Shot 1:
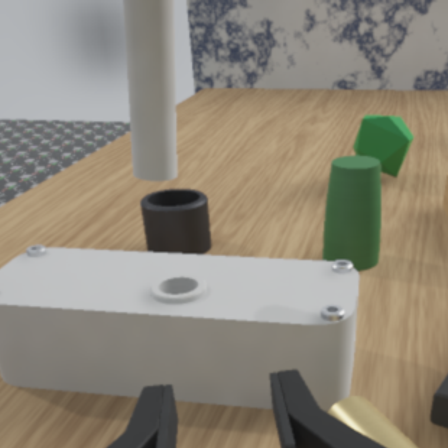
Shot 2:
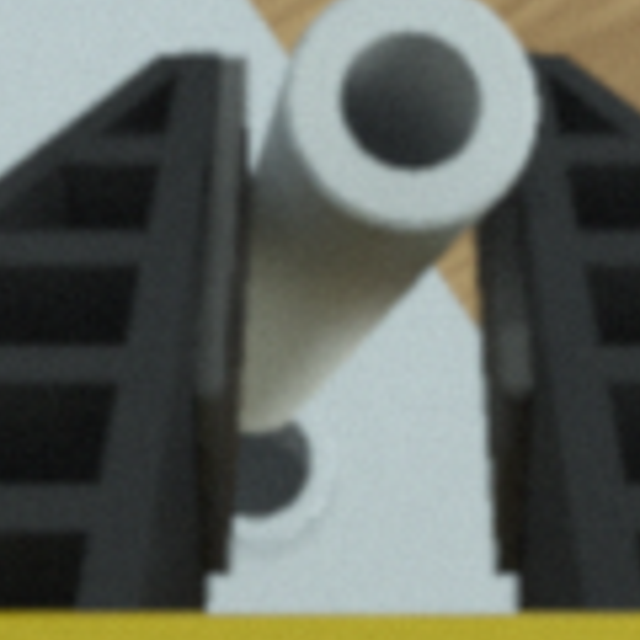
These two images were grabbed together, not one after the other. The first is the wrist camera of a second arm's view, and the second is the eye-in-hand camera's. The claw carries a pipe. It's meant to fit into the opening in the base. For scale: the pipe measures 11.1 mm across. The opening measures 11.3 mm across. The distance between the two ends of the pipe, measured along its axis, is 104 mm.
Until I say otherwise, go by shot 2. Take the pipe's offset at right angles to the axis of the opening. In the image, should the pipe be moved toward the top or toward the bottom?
Bottom

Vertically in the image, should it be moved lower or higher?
Lower

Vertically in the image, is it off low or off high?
High

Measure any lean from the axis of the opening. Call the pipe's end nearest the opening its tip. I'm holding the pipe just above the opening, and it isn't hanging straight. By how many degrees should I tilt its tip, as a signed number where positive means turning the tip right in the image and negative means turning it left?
4°

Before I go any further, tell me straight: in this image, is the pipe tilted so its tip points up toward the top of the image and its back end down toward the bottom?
Yes

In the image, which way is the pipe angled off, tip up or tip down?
Tip up
